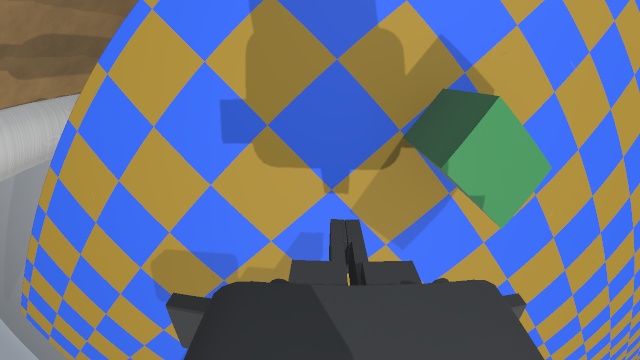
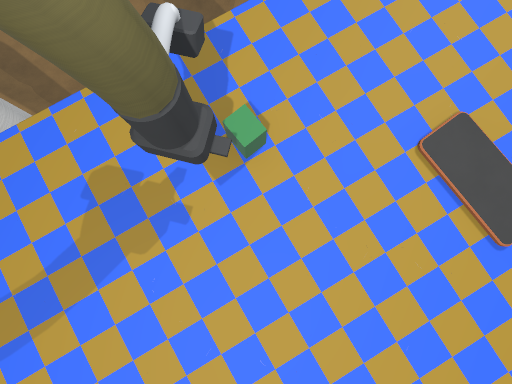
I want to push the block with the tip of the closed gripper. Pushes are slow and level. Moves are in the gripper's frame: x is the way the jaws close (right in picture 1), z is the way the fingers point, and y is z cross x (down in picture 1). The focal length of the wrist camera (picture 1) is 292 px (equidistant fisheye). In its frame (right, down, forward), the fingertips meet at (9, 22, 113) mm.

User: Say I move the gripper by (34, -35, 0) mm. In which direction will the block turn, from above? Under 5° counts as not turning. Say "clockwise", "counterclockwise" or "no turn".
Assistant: clockwise
